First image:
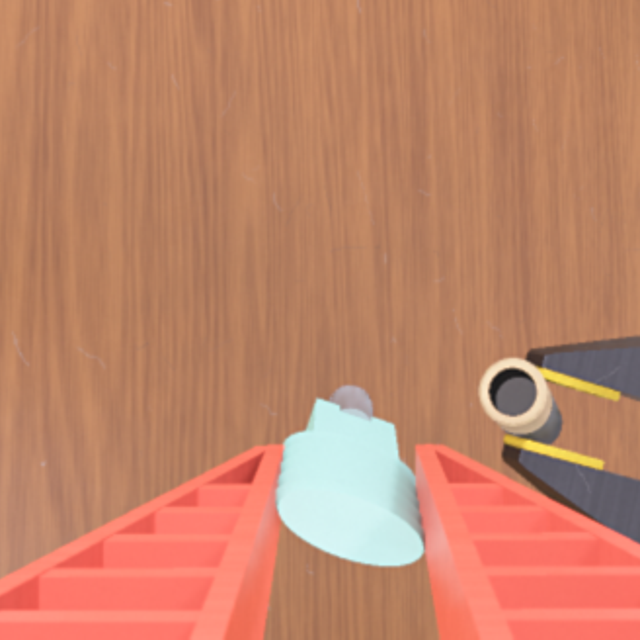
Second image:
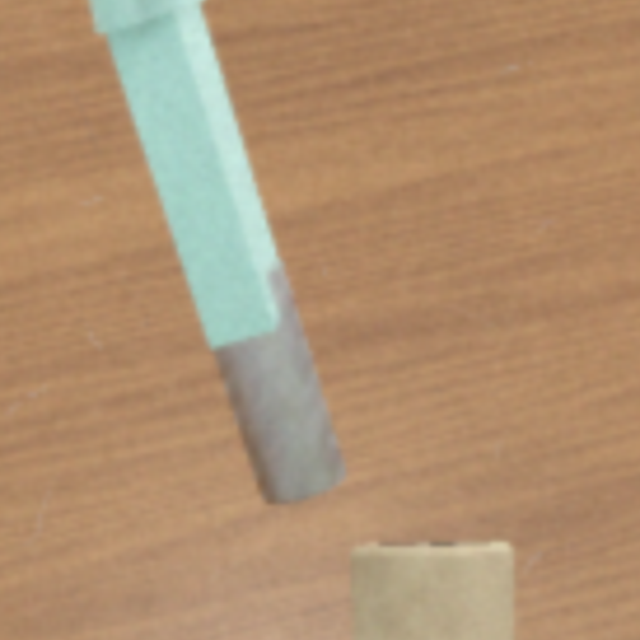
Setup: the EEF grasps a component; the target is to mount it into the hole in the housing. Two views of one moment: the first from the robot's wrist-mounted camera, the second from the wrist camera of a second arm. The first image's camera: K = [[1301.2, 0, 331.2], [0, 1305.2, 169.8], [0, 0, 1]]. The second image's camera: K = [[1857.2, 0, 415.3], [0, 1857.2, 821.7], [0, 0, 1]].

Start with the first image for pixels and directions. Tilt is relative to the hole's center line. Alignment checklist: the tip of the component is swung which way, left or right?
left
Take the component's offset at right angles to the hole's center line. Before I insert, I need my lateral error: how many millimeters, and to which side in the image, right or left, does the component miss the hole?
23.2 mm, left
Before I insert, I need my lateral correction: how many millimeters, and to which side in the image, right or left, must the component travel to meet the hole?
23.2 mm, right
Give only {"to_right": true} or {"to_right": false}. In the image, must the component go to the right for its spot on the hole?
{"to_right": true}
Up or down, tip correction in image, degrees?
Down 19°
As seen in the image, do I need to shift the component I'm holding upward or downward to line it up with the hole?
upward
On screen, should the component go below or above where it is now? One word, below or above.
above
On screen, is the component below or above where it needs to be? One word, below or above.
below
